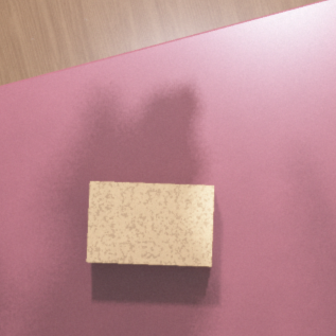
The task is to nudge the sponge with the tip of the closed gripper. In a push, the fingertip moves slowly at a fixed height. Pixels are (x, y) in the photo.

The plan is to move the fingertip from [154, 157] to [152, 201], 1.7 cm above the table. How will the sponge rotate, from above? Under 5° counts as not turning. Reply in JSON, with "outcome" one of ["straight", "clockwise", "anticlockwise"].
{"outcome": "straight"}
